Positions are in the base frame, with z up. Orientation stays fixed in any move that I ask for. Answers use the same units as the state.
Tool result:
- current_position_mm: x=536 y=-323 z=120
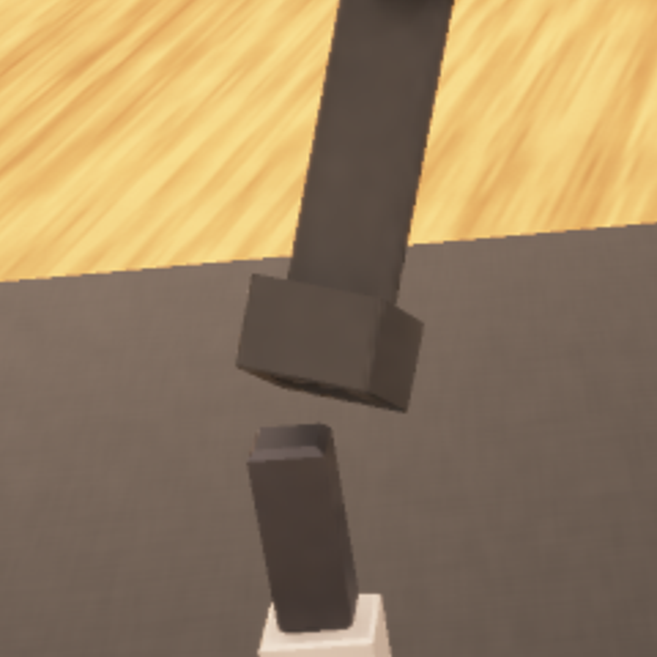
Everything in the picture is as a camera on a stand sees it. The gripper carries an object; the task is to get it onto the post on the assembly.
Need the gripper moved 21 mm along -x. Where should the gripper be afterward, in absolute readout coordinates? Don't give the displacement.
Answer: x=515 y=-323 z=120
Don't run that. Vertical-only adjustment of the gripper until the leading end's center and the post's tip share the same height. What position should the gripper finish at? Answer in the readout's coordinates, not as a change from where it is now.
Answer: x=536 y=-323 z=114
